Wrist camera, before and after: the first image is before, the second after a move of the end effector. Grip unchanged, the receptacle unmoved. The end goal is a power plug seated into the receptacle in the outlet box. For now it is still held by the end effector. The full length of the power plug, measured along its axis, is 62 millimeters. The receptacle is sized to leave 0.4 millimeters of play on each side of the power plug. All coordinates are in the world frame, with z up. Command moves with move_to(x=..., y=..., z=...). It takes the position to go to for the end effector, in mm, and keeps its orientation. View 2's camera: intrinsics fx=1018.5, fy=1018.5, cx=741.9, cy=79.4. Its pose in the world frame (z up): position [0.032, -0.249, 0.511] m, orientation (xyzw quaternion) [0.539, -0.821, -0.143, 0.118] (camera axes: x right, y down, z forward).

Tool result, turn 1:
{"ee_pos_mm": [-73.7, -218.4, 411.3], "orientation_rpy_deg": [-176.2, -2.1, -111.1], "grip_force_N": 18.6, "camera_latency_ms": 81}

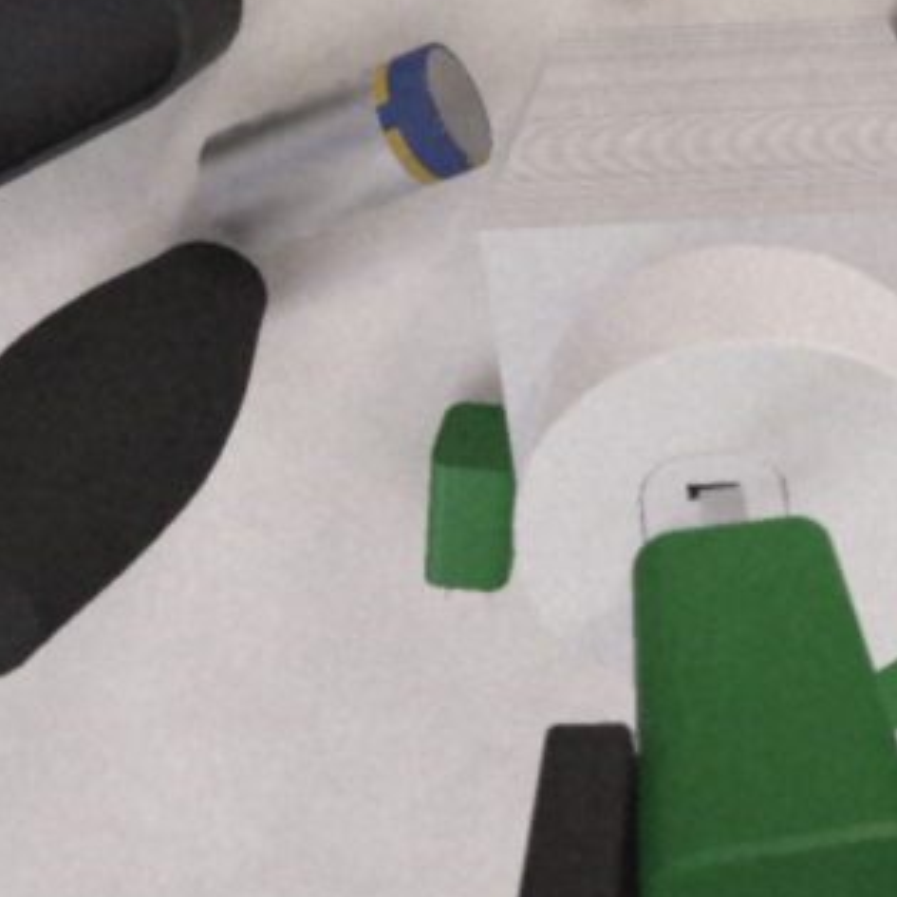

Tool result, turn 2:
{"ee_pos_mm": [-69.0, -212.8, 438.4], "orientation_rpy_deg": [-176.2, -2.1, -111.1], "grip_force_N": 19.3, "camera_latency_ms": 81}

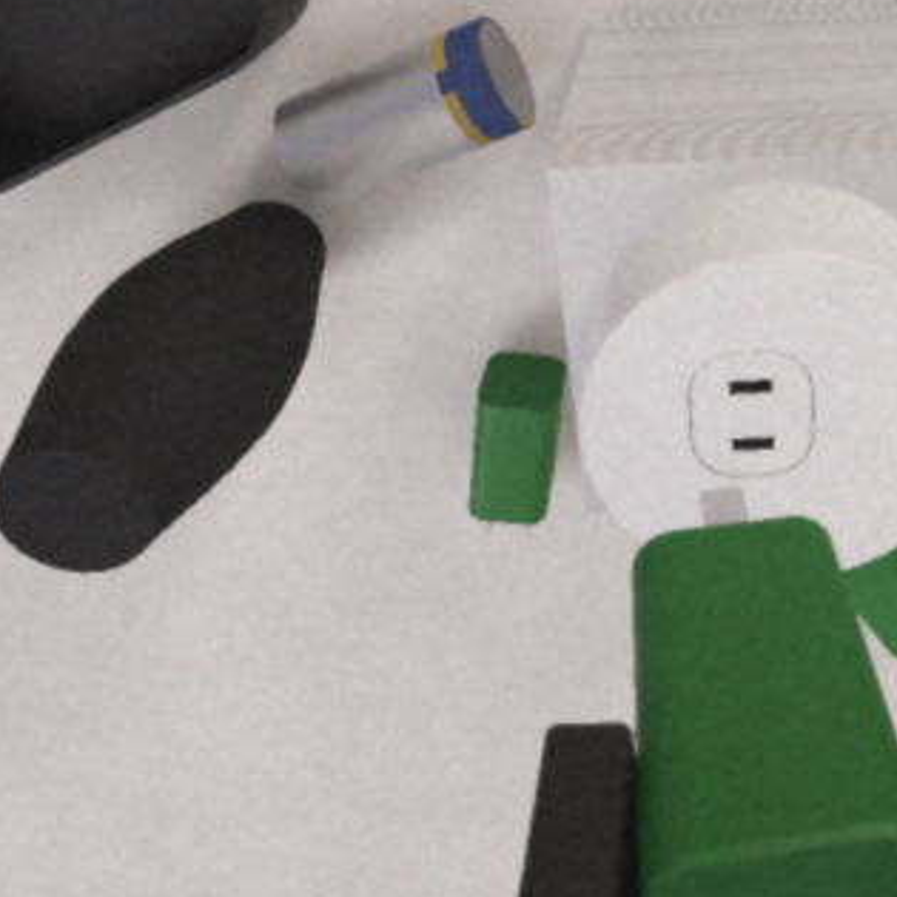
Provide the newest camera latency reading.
81 ms
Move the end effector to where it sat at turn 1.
move_to(x=-73.7, y=-218.4, z=411.3)
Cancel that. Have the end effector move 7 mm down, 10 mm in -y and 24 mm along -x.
move_to(x=-93.0, y=-222.8, z=431.4)
